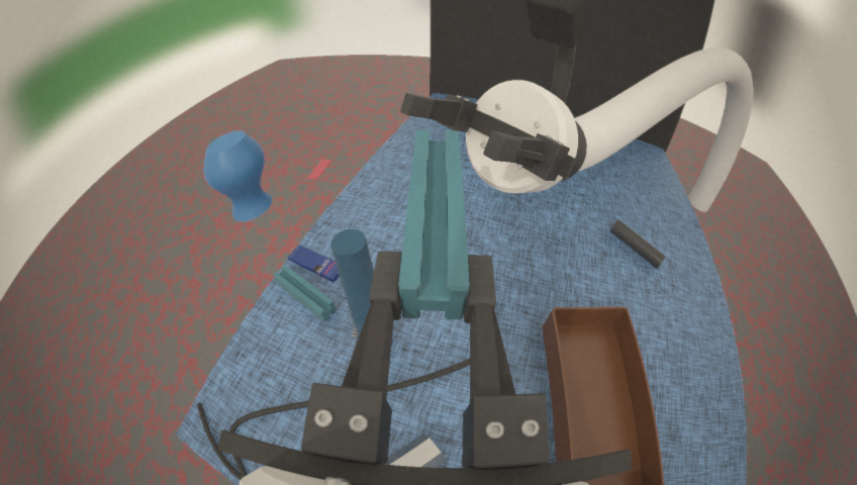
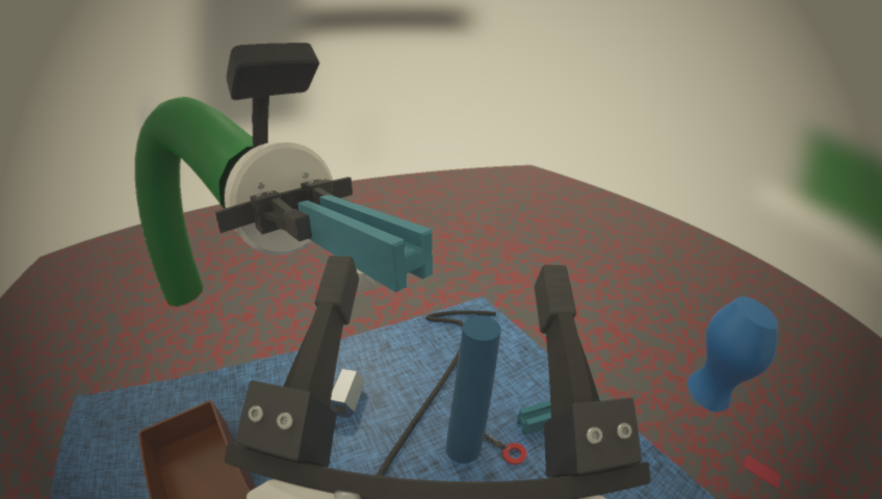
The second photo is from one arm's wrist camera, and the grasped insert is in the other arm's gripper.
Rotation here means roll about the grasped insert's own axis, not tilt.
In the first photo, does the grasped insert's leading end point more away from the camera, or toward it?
Away
